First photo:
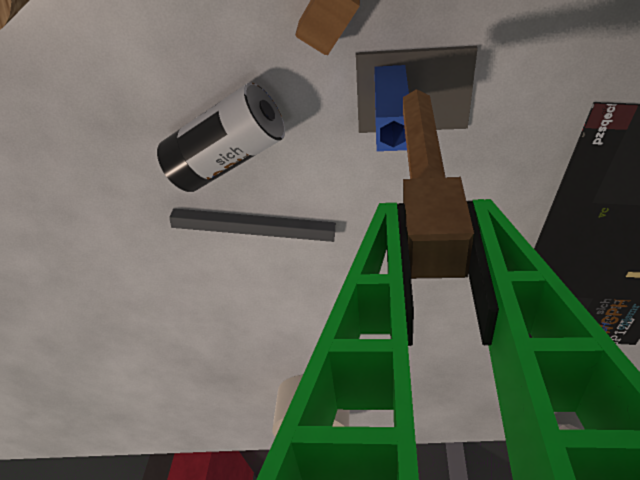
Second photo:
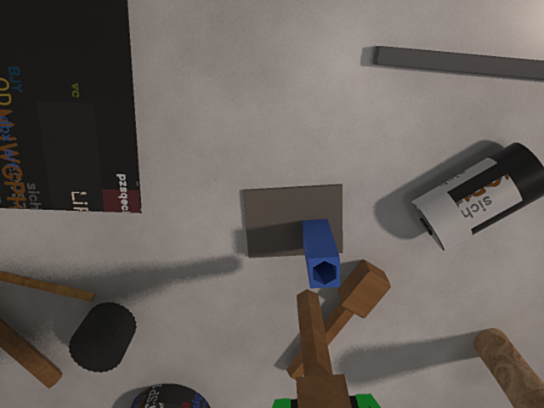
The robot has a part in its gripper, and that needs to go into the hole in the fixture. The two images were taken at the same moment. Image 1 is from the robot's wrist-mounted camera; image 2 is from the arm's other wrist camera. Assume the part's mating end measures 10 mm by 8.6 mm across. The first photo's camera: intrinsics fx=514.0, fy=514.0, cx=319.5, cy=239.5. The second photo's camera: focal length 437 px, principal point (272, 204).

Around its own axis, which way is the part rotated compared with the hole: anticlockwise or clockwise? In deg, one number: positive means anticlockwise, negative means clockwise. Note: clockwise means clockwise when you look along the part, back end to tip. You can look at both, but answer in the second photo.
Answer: 1
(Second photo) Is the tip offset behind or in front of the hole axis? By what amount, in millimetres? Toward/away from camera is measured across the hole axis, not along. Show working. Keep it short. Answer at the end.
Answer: The second photo: tip at (307, 299), hole at (324, 272)
The first photo: tip at (416, 102), hole at (393, 134)
Let g be the gap along the axis, d the offset away from the second photo's camera, and s the offset to the right in the second photo
s ≈ -8.7 mm
In the second photo it looks 8.8 mm out along the axis: 0.49 g + 0.87 d + 0.04 s = 8.8
In the first photo it looks -9.3 mm out along the axis: 0.52 g - 0.85 d + 0.05 s = -9.3
Solving: g = 0.1 mm, d = 10.5 mm
So: behind, 10.5 mm
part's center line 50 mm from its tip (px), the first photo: (430, 196)
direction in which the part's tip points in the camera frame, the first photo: [0.07, -0.68, 0.73]
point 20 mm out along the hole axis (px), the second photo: (331, 300)
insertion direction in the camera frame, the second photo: [0.00, -0.34, 0.94]
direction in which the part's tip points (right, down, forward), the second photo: [0.00, -0.34, 0.94]
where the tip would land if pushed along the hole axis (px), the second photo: (307, 299)
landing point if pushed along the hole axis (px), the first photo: (416, 102)
